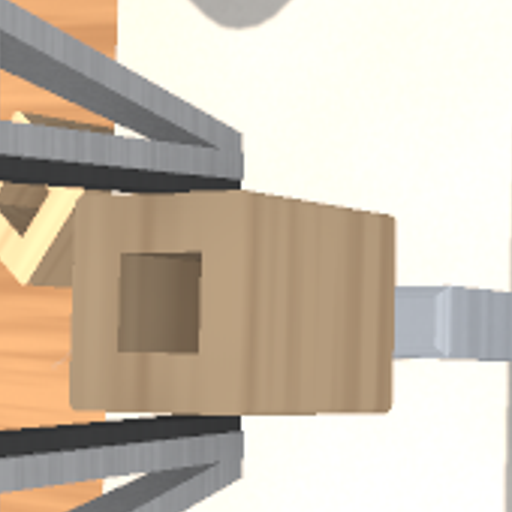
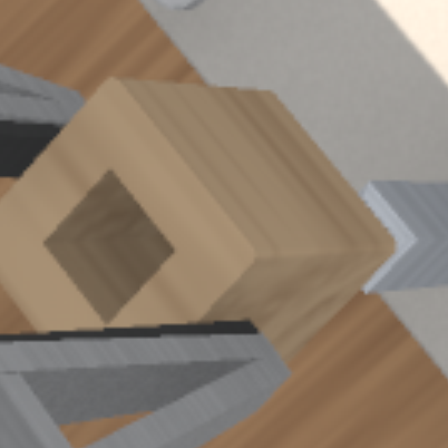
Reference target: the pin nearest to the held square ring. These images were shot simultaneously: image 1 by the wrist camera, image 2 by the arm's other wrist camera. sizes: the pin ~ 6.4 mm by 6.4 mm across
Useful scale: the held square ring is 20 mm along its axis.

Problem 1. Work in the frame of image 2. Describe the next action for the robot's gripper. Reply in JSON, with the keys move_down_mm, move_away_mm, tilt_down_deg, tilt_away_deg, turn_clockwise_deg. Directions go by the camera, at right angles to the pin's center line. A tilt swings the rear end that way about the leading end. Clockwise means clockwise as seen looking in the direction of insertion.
{"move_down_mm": 0.2, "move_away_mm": 0.2, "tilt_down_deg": 0, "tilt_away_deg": 0, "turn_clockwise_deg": 0}
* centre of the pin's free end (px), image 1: x=413, y=321
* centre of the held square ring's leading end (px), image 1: x=312, y=313
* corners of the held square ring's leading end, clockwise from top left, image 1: x=234, y=218, x=398, y=214, x=394, y=414, x=229, y=409
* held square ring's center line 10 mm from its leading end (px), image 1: x=239, y=308
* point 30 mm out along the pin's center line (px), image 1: x=204, y=305
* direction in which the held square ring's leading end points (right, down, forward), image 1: [0.43, 0.05, 0.90]
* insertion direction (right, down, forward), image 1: [0.43, 0.05, 0.90]
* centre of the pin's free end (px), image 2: x=361, y=237
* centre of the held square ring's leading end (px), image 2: x=266, y=239
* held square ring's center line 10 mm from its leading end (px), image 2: x=190, y=242
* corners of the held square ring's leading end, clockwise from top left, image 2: x=270, y=85, x=403, y=246, x=261, y=391, x=136, y=232
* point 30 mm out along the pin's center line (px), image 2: x=151, y=246
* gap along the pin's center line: 15 mm
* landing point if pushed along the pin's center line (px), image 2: x=363, y=235
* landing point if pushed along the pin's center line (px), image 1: x=410, y=321
